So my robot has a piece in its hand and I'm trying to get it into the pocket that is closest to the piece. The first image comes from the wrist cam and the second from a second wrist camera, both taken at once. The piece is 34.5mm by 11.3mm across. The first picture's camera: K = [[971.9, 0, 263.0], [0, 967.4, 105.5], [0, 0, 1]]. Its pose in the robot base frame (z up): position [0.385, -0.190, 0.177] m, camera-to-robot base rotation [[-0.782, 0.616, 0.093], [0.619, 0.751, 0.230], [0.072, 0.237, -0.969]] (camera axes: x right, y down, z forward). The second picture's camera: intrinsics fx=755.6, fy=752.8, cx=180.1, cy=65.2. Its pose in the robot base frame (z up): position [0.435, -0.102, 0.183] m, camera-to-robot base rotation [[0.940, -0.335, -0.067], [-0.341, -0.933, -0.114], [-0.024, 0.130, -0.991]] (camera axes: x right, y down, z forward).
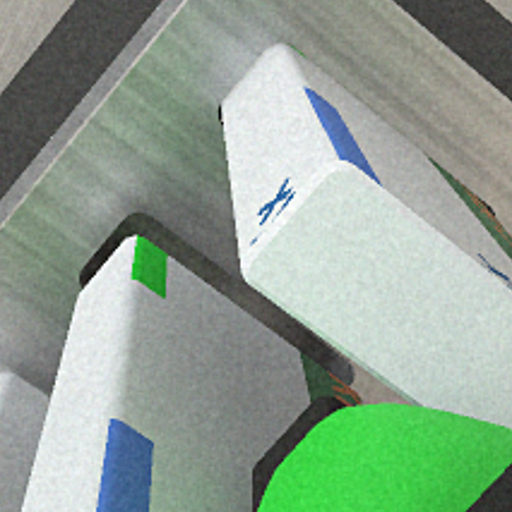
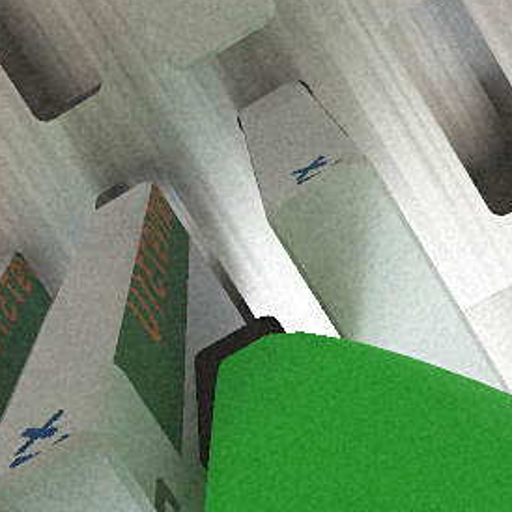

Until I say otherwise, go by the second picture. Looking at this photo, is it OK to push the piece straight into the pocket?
Yes. It's lined up and straight, so push it straight in.
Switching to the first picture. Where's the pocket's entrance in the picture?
(220, 327)
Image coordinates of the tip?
(222, 351)
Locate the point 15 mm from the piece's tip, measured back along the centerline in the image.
(227, 423)
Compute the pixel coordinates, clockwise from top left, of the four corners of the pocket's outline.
(135, 204), (362, 372), (299, 441), (71, 281)
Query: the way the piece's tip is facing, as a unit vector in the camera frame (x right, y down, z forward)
[-0.07, -0.24, 0.97]
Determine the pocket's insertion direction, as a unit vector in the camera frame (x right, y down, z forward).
[-0.07, -0.24, 0.97]
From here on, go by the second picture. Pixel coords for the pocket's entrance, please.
(182, 274)
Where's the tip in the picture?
(181, 290)
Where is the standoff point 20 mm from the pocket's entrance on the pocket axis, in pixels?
(179, 336)
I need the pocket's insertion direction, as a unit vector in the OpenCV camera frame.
[0.02, -0.13, 0.99]
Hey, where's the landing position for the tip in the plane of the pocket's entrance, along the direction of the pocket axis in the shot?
(182, 274)
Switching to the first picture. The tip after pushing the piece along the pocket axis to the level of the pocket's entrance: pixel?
(221, 327)
